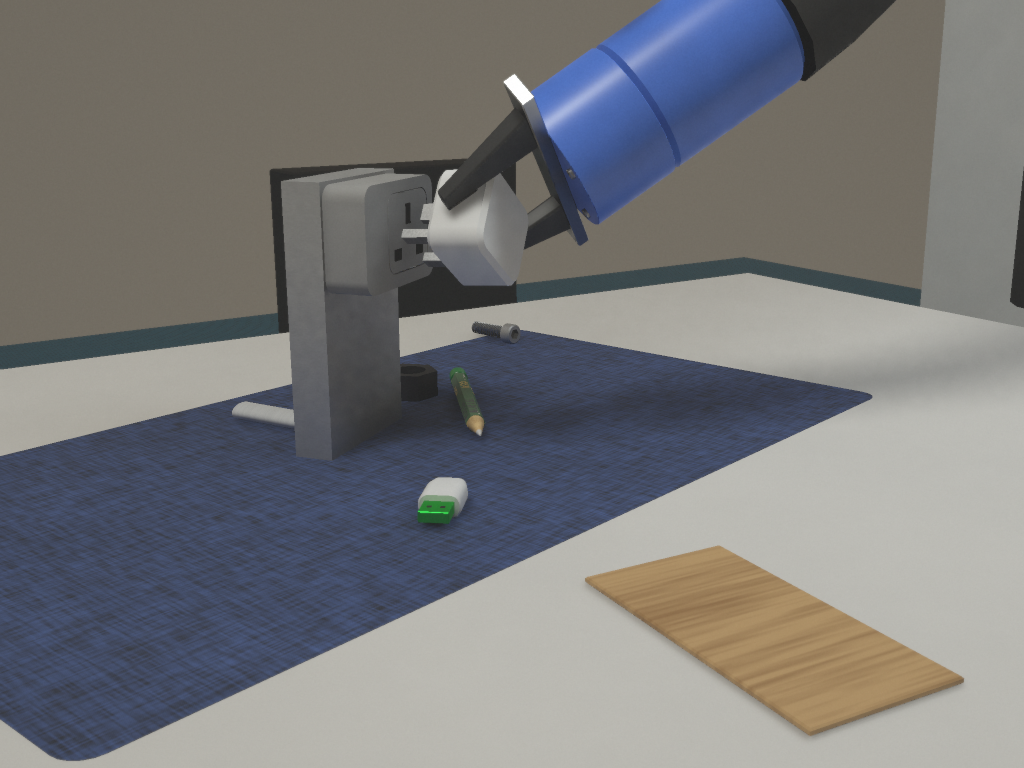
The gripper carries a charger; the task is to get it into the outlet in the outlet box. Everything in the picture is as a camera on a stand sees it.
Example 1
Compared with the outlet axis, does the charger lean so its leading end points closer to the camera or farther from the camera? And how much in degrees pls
Farther, 3 degrees

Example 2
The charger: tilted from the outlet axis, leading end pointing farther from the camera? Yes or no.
Yes

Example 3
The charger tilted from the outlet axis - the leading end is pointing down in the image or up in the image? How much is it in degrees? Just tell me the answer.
Down, 3 degrees

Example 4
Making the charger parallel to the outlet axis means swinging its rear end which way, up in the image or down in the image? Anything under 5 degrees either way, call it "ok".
ok

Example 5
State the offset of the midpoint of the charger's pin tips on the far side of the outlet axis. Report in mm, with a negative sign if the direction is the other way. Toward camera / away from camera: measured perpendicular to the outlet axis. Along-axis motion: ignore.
-6

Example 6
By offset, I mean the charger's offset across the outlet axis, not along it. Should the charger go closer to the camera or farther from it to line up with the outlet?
Farther

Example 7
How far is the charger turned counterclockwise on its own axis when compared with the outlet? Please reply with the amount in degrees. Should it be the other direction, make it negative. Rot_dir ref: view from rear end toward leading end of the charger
-35
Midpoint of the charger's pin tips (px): [419, 229]
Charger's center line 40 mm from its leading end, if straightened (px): [504, 232]
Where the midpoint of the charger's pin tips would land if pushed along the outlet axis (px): [402, 228]
